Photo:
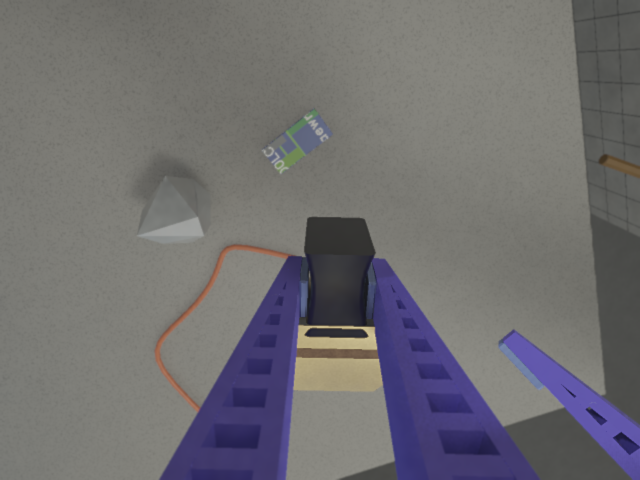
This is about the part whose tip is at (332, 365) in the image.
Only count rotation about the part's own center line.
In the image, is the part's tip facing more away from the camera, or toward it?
Away
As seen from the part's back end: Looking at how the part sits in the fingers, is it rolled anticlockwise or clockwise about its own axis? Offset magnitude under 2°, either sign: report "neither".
neither
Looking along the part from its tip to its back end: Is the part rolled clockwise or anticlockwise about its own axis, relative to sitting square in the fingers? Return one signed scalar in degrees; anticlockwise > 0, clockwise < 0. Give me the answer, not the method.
0
